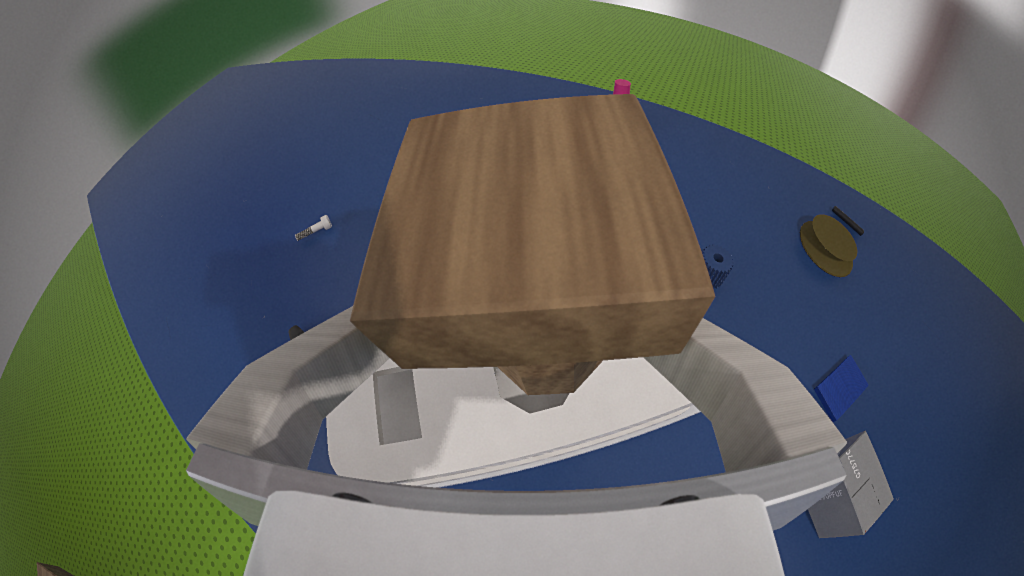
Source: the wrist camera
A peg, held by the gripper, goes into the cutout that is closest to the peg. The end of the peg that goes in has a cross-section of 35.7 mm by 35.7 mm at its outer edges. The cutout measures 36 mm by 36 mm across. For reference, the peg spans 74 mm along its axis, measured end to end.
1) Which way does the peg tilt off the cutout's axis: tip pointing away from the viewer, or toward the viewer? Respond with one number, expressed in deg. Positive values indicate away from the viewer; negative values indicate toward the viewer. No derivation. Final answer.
+2
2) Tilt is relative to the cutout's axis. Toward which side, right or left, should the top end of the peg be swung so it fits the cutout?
right
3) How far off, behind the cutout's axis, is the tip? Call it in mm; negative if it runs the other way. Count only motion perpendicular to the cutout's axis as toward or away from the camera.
-6
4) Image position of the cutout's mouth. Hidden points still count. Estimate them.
(535, 372)
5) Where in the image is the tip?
(548, 343)
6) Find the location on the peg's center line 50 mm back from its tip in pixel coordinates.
(535, 254)
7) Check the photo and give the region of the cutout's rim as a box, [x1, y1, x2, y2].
[494, 335, 577, 412]
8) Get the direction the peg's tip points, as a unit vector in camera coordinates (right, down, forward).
[0.16, 0.52, 0.84]
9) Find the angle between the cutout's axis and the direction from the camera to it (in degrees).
21°
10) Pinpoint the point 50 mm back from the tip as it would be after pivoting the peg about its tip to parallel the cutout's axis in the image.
(555, 249)
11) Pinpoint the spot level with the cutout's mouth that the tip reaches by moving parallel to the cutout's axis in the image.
(545, 385)
